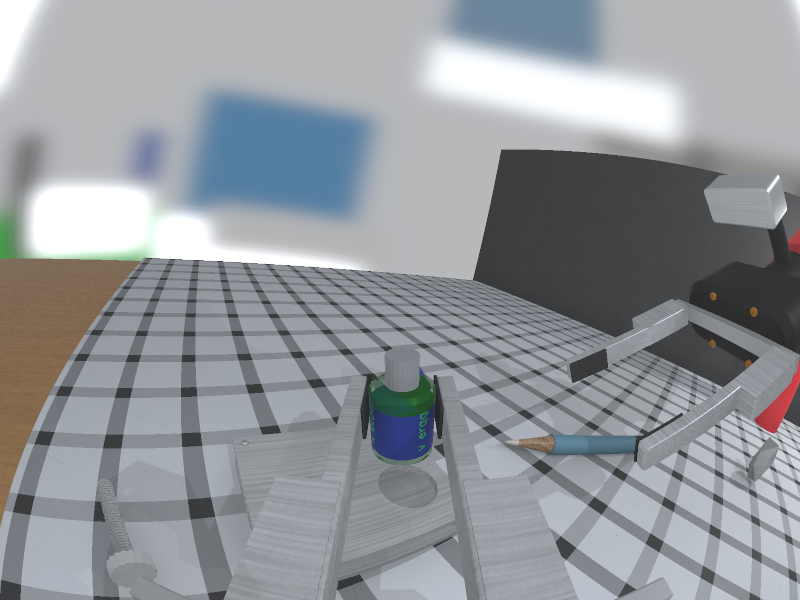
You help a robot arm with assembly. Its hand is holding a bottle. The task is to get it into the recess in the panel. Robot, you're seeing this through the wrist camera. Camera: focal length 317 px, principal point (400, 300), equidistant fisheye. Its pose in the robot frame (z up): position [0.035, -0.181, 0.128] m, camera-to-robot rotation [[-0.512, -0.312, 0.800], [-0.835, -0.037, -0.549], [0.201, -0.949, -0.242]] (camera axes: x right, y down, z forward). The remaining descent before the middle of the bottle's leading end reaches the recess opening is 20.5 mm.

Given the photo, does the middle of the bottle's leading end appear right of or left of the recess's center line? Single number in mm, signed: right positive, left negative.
-7.4
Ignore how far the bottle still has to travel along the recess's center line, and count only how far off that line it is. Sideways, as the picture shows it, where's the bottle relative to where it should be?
Too far left
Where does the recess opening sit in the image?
(408, 485)
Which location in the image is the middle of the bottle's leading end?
(402, 448)
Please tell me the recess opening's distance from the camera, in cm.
15.2 cm
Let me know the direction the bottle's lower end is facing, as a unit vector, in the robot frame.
[-0.11, -0.17, -0.98]
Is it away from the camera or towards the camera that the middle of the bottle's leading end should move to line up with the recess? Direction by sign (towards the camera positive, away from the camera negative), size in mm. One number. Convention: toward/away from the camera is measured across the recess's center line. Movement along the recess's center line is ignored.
+0.2
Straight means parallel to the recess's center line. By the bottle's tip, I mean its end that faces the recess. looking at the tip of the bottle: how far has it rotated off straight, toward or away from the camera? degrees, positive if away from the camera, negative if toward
+3°
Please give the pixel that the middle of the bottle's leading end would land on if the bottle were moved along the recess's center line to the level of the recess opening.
(392, 480)
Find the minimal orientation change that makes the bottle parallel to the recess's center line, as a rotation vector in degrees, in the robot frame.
[10, -6, 0]
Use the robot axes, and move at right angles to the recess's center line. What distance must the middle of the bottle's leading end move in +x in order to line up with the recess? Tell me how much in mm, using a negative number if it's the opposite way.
-5.3
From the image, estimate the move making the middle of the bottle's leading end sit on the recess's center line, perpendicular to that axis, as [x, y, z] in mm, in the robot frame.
[-5.3, -5.2, 0.0]
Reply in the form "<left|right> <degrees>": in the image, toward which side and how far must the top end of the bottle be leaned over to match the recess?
right 11
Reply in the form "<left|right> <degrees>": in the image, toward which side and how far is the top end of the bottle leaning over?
left 11
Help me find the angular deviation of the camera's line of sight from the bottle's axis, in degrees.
49
